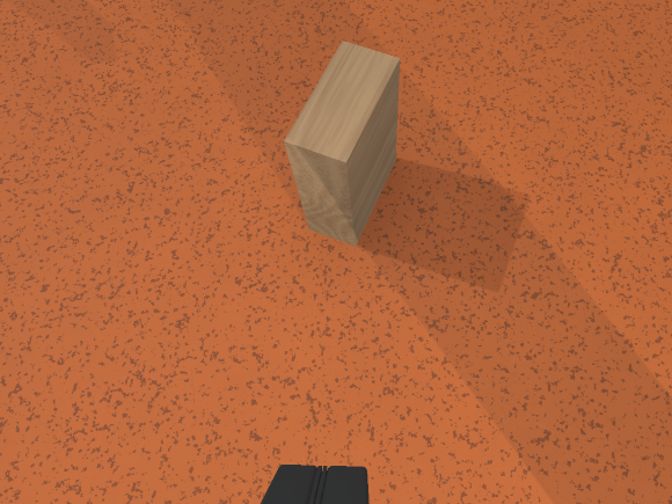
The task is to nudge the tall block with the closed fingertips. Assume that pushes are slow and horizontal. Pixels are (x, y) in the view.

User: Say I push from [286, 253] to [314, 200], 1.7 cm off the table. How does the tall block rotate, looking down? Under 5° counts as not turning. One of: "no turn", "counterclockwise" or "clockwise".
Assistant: clockwise
